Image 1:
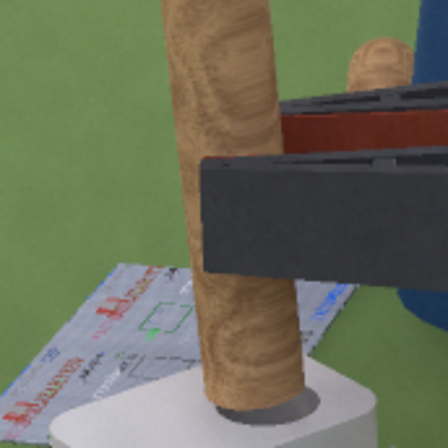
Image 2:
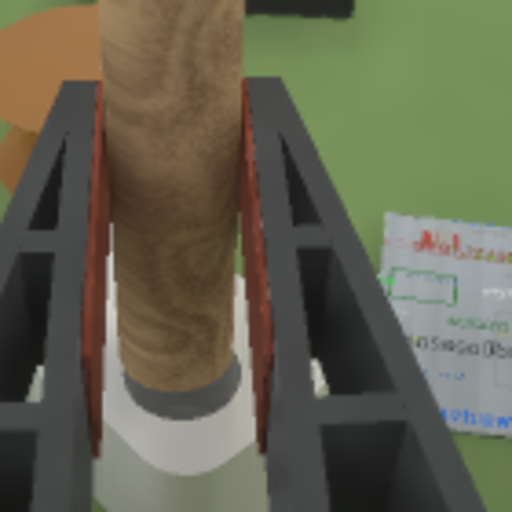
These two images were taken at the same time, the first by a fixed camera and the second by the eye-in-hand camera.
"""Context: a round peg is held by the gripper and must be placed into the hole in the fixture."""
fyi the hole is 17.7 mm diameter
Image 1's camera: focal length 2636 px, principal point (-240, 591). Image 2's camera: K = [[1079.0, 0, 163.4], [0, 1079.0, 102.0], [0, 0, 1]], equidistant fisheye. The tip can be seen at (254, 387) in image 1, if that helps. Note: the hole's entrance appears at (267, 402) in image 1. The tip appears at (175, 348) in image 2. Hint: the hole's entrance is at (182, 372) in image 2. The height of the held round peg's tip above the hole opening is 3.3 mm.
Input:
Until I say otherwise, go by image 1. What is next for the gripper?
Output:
Swing the round peg's top 3° right, pivoting on its tip. Shift the round peg 2.0 mm right and 0.7 mm away from the camera. Then push it straight in.
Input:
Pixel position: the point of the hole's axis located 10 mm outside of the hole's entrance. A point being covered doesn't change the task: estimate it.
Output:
(265, 350)
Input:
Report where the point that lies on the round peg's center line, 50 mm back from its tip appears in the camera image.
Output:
(226, 110)
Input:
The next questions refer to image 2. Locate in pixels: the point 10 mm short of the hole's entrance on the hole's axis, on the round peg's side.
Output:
(181, 330)
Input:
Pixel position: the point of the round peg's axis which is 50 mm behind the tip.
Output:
(172, 64)
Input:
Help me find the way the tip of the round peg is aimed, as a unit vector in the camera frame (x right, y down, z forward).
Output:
[0.02, 0.82, 0.57]
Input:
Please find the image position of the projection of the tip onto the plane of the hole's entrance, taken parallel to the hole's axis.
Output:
(176, 362)
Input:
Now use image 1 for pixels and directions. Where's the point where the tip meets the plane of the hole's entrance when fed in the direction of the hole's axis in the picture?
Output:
(255, 405)
